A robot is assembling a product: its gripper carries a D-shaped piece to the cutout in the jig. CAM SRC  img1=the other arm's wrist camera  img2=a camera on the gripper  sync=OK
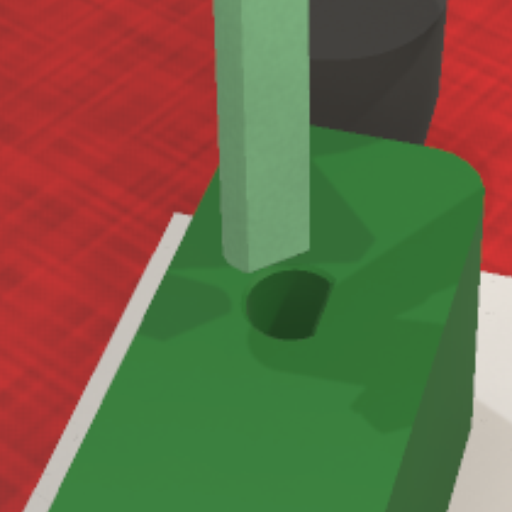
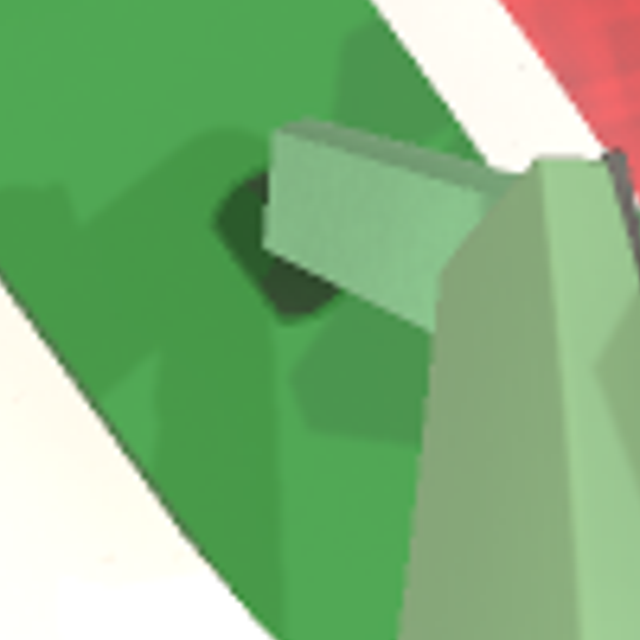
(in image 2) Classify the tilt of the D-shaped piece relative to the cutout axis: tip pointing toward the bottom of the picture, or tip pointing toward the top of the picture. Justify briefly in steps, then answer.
Tip at (304, 189)
20 mm back along its center line: (428, 236)
If it were straight, that would be at (376, 181)
The difference has a component of 56.0 px toward the bottom of the picture
At about 20.09 px/mm, that's 56.0 / 20.09 = 2.8 mm
Its tail end leans asin(2.8 / 20) = 8° that way, so its tip points toward the top of the picture
=> Up
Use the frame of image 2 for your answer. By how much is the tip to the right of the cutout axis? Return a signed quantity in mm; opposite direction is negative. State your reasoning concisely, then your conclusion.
Tip at (304, 189), cutout at (287, 243)
Gap along the axis ≈ 9.8 mm
Pushed straight in, it lands at (276, 192)
Its miss has a component of 11.1 px to the left
Scale that way ≈ 15.22 px/mm
Offset = 11.1 / 15.22 = 0.7 mm
=> -0.7
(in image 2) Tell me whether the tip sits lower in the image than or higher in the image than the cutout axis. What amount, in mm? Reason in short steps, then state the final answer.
Tip at (304, 189), cutout at (287, 243)
Gap along the axis ≈ 9.8 mm
Pushed straight in, it lands at (276, 192)
Its miss has a component of 50.5 px toward the top of the picture
Scale that way ≈ 15.65 px/mm
Offset = 50.5 / 15.65 = 3.2 mm
=> 3.2 mm higher
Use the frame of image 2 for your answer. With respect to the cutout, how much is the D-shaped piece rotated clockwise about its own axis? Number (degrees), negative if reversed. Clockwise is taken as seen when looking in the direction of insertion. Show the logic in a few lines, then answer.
Across its tip, its midline runs from (298, 250) to (309, 127)
Matched to the cutout, that would run from (336, 238) to (270, 139)
So it's rolled about 40° clockwise
=> 40
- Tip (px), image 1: (266, 253)
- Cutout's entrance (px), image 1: (292, 301)
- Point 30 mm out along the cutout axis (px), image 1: (279, 78)
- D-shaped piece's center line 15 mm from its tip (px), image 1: (263, 120)
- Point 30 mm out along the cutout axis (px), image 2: (392, 246)
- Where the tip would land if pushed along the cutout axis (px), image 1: (271, 320)
